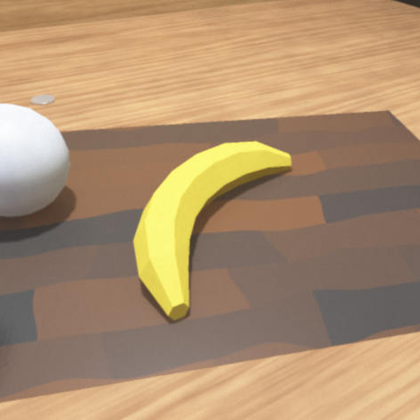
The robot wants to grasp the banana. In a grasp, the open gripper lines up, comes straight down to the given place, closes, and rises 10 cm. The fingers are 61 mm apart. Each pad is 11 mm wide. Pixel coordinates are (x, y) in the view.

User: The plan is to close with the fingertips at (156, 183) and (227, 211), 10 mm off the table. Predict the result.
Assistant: It's held firmly, and lifts cleanly.
